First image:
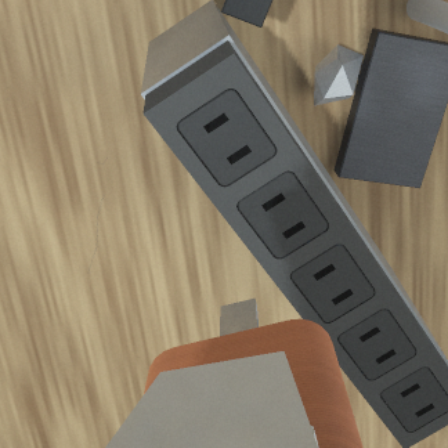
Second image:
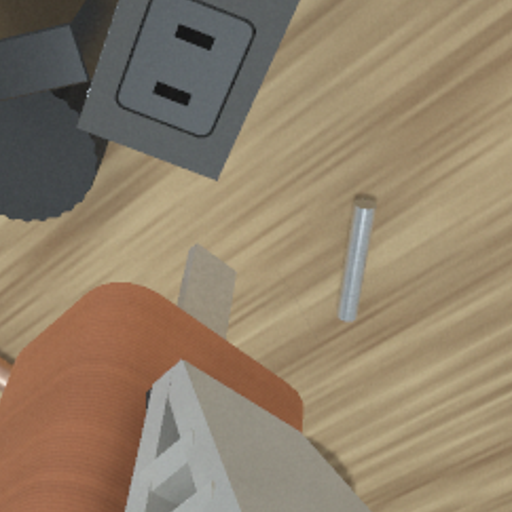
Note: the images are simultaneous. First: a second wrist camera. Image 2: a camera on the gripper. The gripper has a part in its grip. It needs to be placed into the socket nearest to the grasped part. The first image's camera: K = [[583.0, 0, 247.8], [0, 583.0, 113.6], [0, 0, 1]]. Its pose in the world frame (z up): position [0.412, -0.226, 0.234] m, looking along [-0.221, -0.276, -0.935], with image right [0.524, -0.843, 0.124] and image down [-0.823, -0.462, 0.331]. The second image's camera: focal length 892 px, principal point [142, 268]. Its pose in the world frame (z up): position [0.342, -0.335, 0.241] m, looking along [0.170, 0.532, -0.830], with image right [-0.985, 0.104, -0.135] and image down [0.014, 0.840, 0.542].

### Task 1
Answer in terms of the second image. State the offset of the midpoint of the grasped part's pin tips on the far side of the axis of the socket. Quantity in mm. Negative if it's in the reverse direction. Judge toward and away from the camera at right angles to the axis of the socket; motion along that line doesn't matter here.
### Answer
-2.2
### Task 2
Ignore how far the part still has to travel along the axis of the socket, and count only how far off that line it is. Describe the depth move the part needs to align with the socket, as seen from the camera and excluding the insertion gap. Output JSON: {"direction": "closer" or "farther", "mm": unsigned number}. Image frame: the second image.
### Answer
{"direction": "farther", "mm": 2.2}
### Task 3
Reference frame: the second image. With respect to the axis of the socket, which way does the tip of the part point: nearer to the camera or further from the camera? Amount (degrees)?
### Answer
Nearer, 9°
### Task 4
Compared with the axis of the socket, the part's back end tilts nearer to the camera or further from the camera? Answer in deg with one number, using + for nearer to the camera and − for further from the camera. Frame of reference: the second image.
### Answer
-9
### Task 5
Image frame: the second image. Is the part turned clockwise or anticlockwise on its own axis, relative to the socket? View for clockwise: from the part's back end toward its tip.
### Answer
Clockwise
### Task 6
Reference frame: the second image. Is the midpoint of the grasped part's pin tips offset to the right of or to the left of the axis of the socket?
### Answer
Right
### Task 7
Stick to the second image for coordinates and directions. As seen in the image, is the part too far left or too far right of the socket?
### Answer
Too far right
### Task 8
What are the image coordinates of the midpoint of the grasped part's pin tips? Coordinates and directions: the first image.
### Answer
[247, 335]
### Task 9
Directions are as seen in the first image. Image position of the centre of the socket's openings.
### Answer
[227, 139]
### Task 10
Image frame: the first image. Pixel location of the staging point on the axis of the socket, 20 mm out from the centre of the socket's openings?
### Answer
[234, 166]
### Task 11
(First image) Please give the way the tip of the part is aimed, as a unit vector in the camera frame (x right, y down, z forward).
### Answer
[-0.03, -0.20, 0.98]
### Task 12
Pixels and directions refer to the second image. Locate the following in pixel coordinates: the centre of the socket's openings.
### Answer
[183, 66]
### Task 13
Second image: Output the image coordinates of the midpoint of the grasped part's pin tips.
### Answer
[180, 284]
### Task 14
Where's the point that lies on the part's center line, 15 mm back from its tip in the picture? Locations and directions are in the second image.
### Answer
[160, 374]
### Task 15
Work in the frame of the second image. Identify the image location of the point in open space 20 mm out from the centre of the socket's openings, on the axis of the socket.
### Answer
[172, 104]
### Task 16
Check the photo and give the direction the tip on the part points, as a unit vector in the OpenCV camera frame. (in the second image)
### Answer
[0.18, -0.66, 0.73]
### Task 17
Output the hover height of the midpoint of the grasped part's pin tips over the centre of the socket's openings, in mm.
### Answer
79.0 mm
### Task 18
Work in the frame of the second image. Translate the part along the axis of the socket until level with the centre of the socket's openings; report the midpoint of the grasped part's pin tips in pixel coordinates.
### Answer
[220, 63]
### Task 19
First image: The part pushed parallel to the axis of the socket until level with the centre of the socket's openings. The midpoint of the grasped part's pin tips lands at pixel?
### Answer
[215, 159]
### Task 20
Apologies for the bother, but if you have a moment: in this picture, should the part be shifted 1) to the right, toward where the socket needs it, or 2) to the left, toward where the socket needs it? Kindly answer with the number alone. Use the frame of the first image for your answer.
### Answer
1
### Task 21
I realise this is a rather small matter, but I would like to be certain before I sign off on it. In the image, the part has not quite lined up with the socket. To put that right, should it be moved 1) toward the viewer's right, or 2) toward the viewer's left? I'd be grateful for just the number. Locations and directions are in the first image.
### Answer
1
